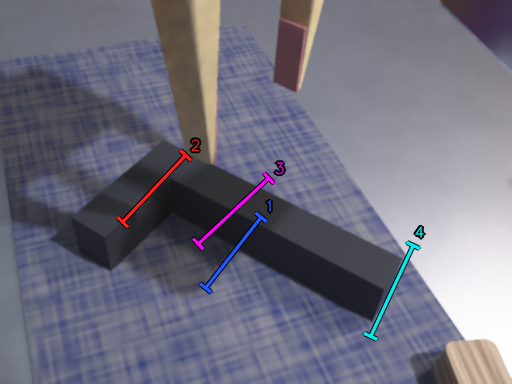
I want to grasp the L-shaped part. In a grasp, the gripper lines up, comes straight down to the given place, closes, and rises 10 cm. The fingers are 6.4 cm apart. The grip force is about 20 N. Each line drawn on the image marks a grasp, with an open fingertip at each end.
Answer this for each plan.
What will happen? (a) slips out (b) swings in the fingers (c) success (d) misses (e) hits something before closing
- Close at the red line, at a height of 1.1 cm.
e
